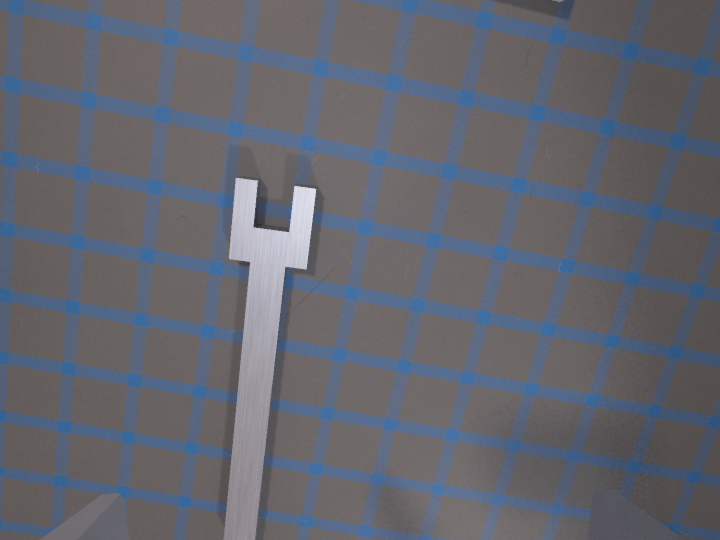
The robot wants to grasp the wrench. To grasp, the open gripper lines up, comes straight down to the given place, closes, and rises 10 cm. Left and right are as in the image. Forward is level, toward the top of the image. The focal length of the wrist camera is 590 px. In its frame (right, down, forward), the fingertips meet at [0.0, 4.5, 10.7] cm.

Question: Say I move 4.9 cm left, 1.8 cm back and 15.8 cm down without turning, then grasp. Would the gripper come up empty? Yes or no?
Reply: No

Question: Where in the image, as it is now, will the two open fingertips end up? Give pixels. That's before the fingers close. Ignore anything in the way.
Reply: [154, 317] and [342, 316]
